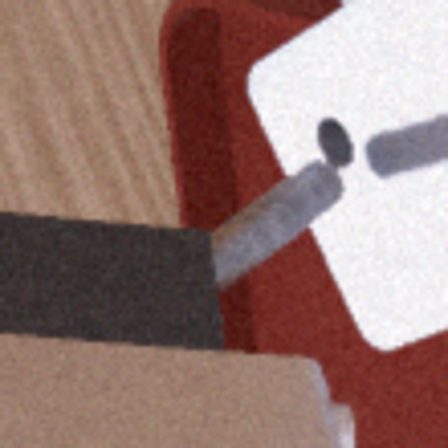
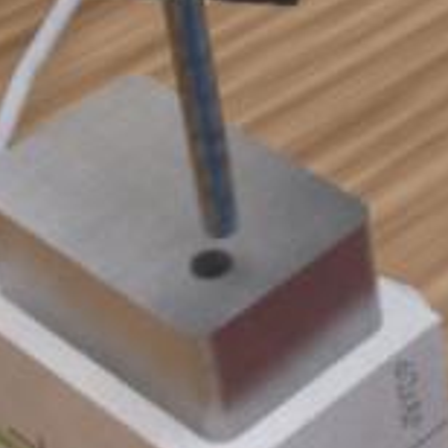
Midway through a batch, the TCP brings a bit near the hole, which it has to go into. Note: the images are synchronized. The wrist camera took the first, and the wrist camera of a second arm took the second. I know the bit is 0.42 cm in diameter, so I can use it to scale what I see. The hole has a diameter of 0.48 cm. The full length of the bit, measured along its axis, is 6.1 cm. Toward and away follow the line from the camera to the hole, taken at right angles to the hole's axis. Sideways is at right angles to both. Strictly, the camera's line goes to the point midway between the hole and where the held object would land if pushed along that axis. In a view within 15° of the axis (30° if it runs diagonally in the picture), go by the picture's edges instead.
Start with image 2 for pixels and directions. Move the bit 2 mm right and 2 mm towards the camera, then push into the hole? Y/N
No. That move goes the wrong way. Tilt the bit's rear end 15° towards the camera, pivoting on its leading end. Shift the bit 2 mm left and 2 mm towards the camera. Then slide it straight in.
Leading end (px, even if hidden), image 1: [326, 180]
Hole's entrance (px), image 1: [335, 143]
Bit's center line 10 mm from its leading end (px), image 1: [256, 233]
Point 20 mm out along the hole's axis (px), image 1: [141, 225]
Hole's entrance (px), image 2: [211, 264]
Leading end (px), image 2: [222, 231]
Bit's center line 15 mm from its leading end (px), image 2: [200, 102]
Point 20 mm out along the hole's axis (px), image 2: [181, 117]
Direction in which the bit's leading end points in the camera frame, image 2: [0.09, 0.87, 0.48]
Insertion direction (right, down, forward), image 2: [0.05, 0.72, 0.69]
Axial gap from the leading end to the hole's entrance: 3 mm
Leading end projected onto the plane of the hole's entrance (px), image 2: [226, 250]
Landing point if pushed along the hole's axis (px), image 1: [350, 169]
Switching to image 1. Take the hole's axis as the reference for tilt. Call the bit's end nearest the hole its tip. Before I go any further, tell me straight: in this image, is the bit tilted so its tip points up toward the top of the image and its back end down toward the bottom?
Yes
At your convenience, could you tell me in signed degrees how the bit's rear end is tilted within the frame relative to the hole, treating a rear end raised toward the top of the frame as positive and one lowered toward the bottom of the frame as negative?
-9°
